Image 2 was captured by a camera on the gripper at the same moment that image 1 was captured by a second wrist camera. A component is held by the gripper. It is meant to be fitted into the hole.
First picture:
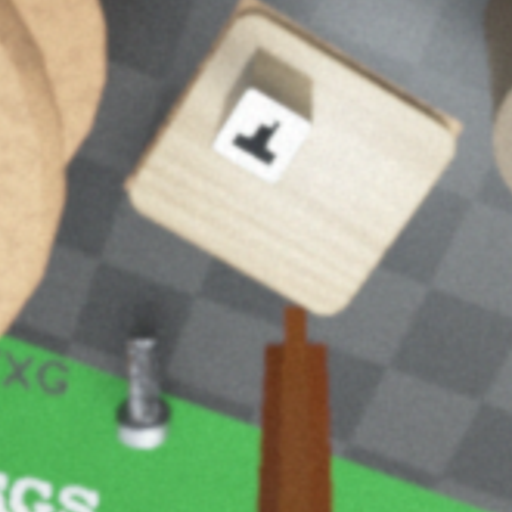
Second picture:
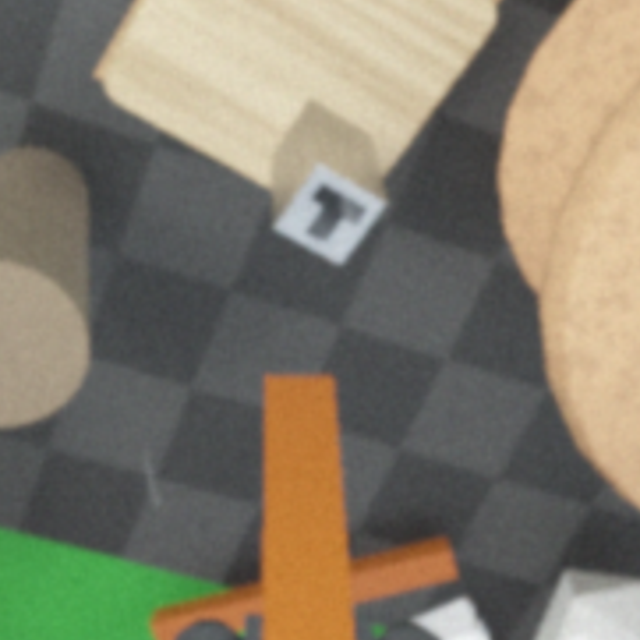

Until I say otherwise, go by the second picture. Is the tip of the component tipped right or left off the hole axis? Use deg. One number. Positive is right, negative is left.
+1

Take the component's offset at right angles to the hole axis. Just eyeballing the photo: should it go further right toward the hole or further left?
It should go further right.

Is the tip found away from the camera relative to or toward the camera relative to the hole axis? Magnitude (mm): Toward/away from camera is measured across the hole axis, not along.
Toward, 6.3 mm

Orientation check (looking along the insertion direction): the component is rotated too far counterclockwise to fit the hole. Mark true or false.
True

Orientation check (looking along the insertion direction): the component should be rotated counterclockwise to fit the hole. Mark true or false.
False

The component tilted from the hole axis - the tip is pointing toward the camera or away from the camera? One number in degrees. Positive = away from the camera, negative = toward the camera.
+2

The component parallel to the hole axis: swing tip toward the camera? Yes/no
Yes

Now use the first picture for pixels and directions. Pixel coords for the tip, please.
(295, 333)

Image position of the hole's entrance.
(261, 137)

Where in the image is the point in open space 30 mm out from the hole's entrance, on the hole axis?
(253, 197)

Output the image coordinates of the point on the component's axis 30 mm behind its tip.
(295, 476)

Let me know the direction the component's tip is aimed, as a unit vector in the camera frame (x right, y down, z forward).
[0.02, -0.32, 0.95]

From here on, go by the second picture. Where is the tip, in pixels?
(298, 404)

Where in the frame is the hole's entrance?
(329, 217)

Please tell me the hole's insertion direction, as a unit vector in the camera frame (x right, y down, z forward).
[-0.02, -0.55, 0.84]

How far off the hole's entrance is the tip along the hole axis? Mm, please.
65.3 mm

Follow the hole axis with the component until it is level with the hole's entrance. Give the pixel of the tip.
(284, 190)

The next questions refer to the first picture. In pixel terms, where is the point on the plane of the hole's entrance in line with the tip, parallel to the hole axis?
(302, 162)
